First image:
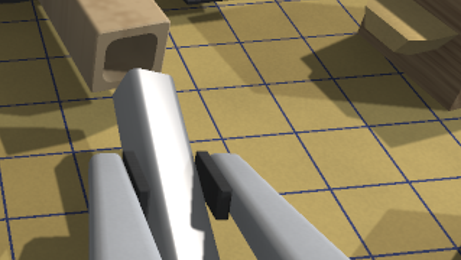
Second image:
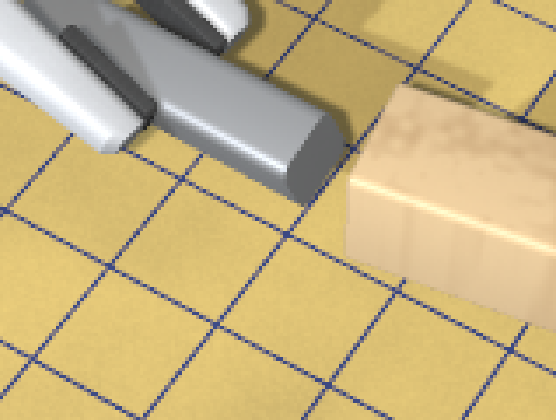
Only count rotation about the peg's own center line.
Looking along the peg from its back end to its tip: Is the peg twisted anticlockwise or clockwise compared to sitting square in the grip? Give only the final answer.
clockwise

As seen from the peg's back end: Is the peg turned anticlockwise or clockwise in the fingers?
clockwise

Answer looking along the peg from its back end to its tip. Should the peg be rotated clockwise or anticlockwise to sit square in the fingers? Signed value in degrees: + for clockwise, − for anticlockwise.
-18

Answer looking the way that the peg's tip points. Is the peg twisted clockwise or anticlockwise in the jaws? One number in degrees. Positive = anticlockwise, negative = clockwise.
-18

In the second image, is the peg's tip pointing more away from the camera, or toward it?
toward
